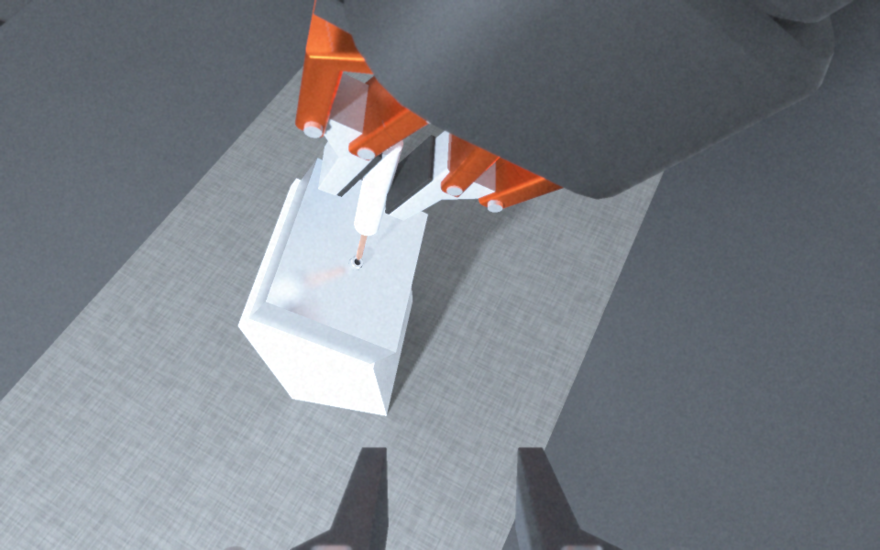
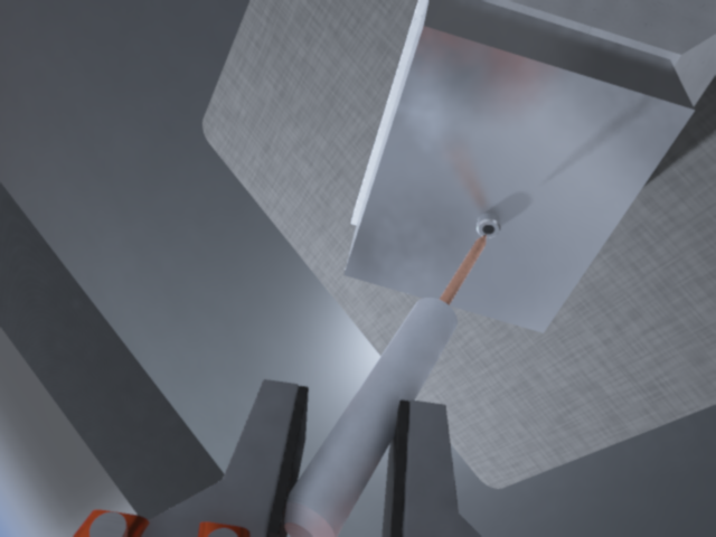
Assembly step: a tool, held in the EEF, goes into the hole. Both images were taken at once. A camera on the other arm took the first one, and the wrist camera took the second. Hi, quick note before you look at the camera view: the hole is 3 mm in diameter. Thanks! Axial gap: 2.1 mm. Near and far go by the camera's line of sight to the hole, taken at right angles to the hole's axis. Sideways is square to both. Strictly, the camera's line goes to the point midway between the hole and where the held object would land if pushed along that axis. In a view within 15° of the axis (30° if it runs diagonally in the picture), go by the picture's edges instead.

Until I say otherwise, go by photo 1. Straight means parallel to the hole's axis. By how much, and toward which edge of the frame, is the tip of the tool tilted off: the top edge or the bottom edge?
15.0° toward the bottom edge

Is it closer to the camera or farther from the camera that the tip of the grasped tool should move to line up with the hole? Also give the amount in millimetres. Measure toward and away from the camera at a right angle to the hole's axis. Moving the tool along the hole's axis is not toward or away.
0.5 mm farther

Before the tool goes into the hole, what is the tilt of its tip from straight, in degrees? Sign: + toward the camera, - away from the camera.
-11.3°

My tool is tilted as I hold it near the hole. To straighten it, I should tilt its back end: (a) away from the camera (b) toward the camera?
a
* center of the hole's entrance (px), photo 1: (357, 261)
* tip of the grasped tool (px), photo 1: (358, 260)
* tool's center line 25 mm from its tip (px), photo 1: (365, 232)
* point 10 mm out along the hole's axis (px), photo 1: (367, 253)
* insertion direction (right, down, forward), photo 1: [-0.53, 0.32, 0.79]
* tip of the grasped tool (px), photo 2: (485, 234)
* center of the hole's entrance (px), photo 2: (488, 229)
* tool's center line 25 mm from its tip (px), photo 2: (447, 296)
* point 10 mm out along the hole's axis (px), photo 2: (488, 256)
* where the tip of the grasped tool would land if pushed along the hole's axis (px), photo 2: (485, 229)
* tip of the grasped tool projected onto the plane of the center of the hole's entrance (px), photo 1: (356, 261)
